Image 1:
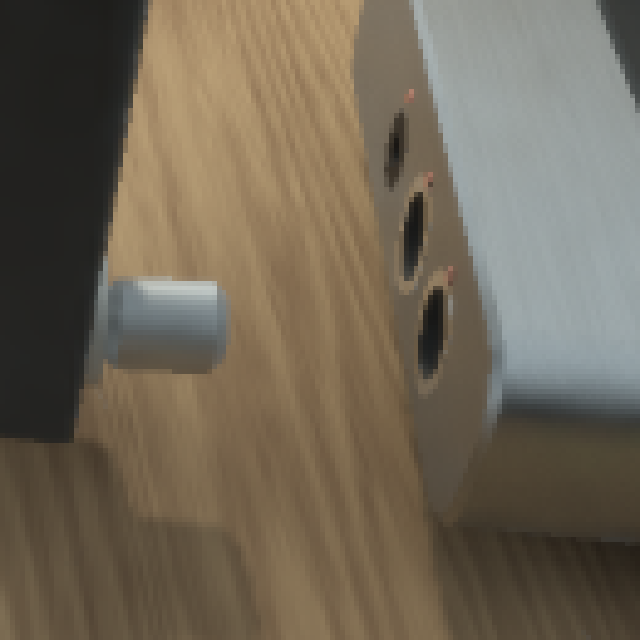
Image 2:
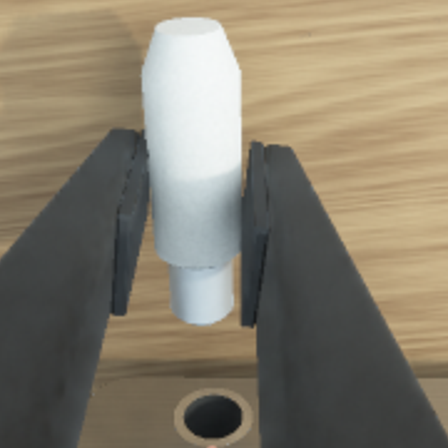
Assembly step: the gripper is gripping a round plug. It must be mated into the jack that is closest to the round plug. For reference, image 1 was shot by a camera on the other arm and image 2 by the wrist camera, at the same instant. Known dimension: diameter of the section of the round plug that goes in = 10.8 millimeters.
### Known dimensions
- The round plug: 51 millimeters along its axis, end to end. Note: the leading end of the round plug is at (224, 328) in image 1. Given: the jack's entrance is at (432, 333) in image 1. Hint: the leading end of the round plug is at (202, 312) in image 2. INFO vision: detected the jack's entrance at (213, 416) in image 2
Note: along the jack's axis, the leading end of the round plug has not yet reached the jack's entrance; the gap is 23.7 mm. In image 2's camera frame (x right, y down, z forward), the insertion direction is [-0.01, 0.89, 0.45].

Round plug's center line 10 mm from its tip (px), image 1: (137, 324)
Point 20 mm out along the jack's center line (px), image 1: (257, 316)
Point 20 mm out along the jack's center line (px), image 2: (212, 332)
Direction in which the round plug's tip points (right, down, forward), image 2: [0.02, 0.91, 0.42]
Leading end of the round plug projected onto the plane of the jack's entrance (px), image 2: (204, 412)
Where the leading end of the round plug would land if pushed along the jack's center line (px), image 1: (432, 348)

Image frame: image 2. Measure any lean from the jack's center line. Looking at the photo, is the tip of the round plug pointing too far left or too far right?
It's pointing too far right.

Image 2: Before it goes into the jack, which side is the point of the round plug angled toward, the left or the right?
It's angled toward the right.

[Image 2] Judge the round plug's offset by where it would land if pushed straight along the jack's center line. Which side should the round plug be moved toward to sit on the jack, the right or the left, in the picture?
right

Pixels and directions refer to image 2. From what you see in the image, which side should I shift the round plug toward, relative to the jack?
The right

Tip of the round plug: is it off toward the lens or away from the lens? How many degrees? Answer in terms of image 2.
Toward the lens, 2°
